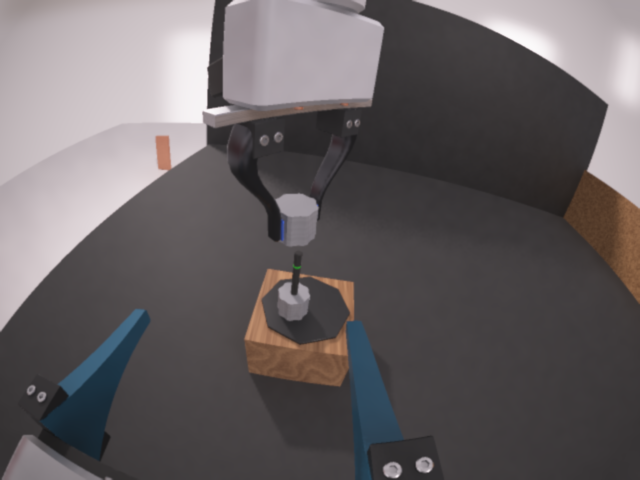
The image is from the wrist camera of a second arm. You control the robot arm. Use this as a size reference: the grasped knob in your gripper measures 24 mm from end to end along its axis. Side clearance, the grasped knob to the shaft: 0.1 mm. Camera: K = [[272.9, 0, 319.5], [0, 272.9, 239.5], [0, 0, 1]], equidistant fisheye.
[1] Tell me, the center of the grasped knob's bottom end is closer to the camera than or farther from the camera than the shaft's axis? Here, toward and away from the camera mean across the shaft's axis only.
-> Closer

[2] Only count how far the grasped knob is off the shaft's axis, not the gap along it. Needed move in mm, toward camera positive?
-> -16.2 mm

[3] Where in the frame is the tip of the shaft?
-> (298, 252)

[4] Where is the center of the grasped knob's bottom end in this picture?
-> (294, 233)

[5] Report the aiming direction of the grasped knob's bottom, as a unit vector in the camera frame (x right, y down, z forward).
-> [-0.11, 0.77, 0.62]

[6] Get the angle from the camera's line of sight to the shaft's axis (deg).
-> 52 degrees

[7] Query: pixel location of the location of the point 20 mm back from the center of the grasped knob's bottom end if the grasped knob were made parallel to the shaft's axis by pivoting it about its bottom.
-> (296, 208)

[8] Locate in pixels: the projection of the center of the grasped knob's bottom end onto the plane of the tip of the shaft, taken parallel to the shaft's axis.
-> (291, 264)

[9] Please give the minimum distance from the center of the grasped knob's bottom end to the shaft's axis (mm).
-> 16.9 mm
